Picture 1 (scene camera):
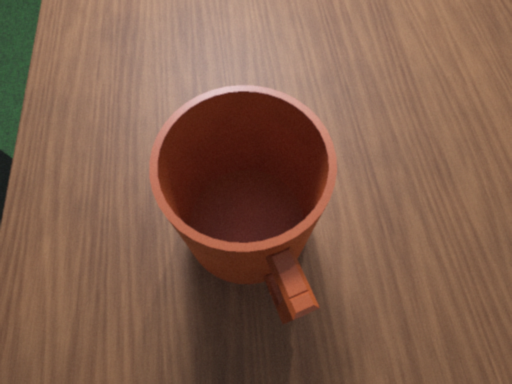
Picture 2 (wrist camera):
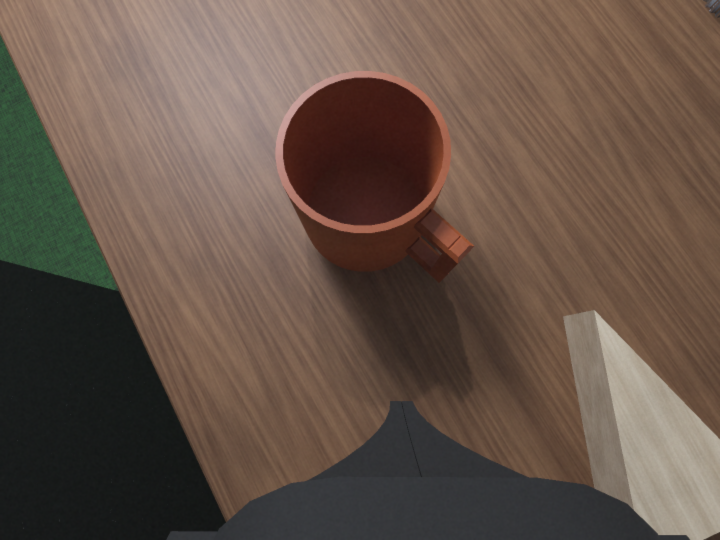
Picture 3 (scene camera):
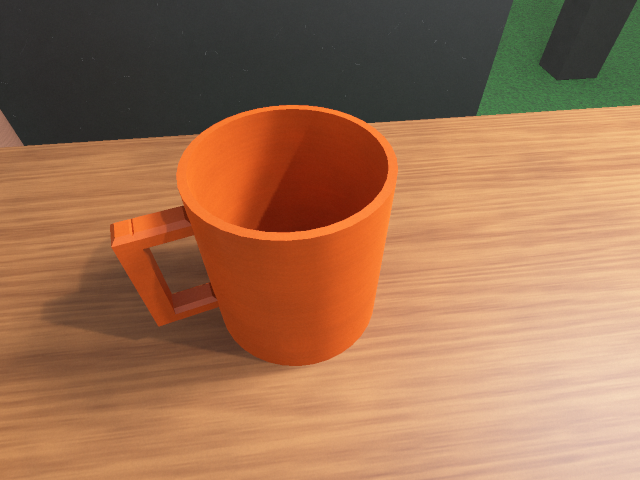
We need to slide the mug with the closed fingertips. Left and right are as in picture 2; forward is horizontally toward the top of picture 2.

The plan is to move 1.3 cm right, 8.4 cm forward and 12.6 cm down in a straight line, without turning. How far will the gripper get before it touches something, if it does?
About 12.7 cm
